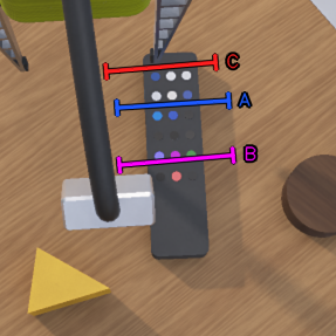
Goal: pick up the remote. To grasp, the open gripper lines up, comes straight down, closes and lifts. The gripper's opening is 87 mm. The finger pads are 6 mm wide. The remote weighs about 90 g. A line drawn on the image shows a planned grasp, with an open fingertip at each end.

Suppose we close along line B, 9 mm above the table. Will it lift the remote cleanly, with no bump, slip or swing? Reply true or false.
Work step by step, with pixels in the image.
Open fingertips: (119, 165) and (233, 155)
Way in: clear.
The fingers overlap it by 8 mm from their tips.
Width at the pads: 41 mm
Once gripped, the pads press on it head-on.
Weight: about 90 g
Center of mass: (174, 153), 5 mm horizontally from the middle of where it's gripped
The pads can hold that.
Answer: true
